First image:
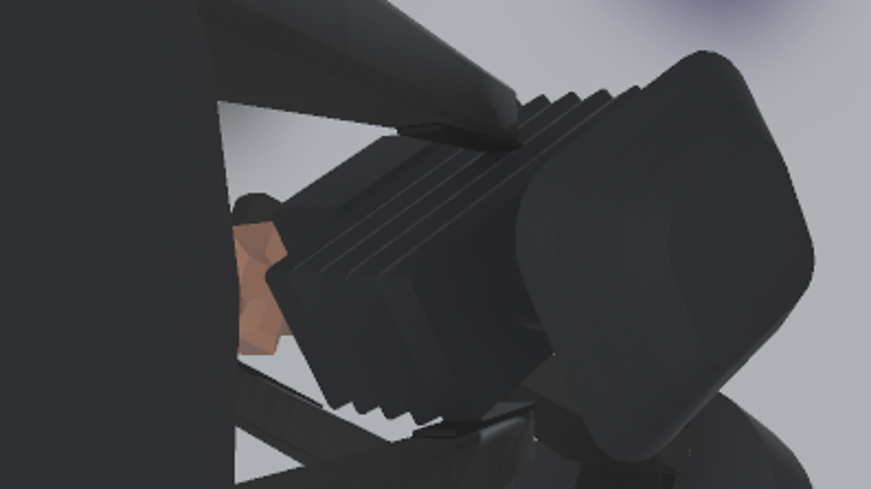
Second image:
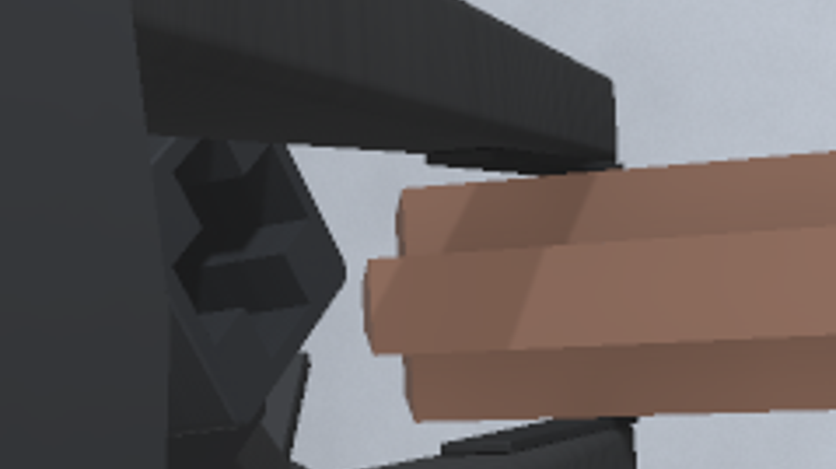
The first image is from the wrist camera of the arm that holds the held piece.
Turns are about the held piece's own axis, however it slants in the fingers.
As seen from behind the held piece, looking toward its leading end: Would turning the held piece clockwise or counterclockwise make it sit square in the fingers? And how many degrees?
29° clockwise
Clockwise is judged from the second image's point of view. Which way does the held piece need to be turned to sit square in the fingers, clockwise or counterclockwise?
Counterclockwise
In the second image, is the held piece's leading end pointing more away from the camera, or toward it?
Toward
